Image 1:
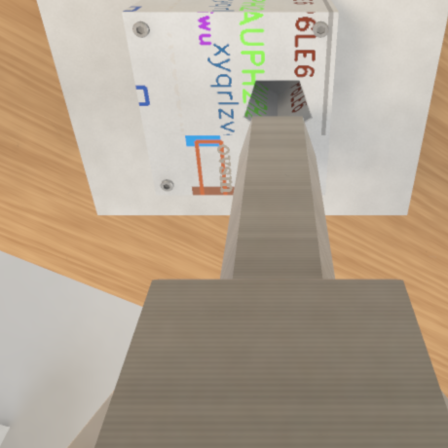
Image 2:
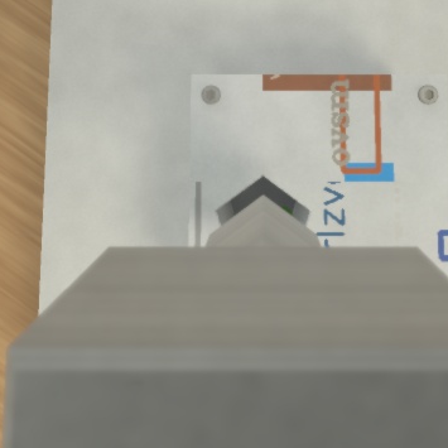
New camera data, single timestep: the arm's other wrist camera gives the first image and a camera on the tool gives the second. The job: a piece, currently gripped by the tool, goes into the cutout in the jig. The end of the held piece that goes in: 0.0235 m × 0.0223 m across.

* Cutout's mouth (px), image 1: [277, 107]
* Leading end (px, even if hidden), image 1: [277, 144]
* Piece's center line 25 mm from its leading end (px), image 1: [277, 198]
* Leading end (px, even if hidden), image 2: [263, 251]
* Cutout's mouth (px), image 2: [263, 226]
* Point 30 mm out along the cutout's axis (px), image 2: [263, 260]
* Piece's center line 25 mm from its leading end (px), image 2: [263, 291]
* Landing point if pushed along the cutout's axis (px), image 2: [263, 226]
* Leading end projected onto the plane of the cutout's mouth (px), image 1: [277, 108]
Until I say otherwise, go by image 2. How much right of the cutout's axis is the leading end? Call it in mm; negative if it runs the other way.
0.0
